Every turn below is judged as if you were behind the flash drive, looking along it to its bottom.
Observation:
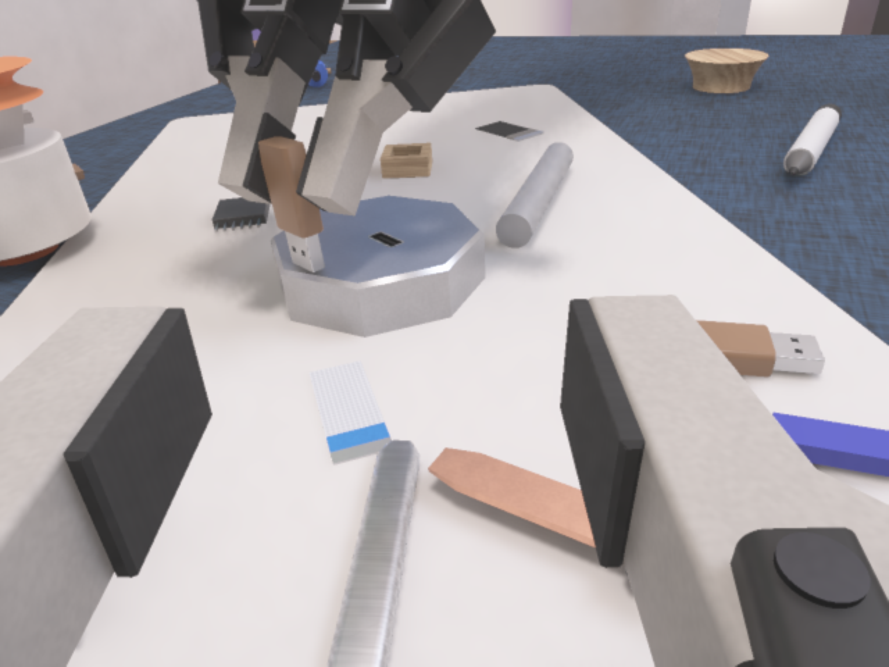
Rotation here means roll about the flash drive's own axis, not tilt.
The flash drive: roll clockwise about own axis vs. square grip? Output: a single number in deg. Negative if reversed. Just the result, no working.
21
